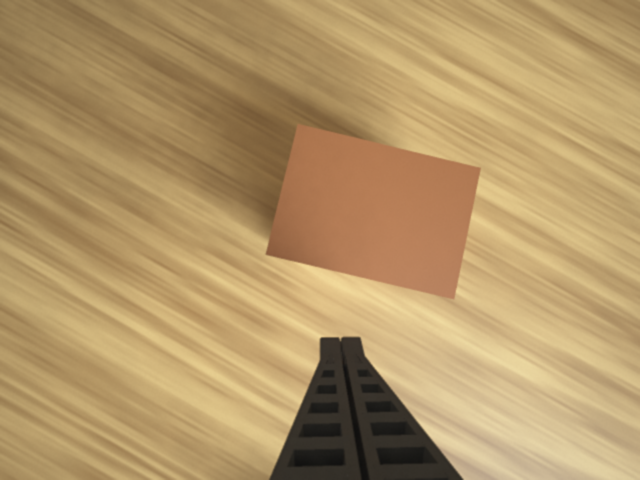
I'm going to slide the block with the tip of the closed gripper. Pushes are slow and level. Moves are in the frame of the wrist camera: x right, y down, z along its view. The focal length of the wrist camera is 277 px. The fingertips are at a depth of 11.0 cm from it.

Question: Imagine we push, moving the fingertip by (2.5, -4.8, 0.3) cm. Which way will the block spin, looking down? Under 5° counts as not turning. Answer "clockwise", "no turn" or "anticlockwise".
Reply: anticlockwise

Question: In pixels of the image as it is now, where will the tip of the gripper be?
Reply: (401, 227)

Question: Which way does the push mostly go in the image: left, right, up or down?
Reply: up

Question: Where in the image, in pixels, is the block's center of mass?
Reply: (363, 219)

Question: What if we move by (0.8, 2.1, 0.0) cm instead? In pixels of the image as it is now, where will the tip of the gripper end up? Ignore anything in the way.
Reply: (360, 399)

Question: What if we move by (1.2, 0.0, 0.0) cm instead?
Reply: (370, 349)

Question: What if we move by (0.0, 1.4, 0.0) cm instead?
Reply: (339, 383)

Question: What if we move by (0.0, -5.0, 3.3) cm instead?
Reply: (335, 225)
